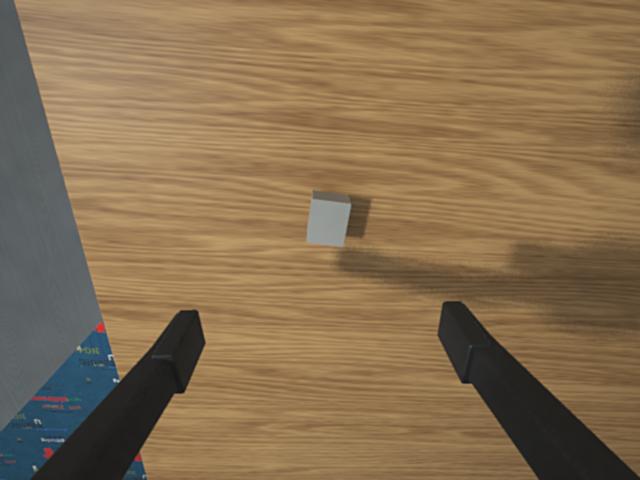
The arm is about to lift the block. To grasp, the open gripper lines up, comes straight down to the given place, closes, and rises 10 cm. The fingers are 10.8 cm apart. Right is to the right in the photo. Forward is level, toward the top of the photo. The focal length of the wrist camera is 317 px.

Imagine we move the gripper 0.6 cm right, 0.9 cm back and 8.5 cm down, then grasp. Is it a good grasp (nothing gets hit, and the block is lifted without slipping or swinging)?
No

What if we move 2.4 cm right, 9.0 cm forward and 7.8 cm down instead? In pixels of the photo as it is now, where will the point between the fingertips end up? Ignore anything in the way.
(361, 102)

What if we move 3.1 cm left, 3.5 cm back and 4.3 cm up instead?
(241, 471)

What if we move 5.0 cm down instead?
(319, 267)
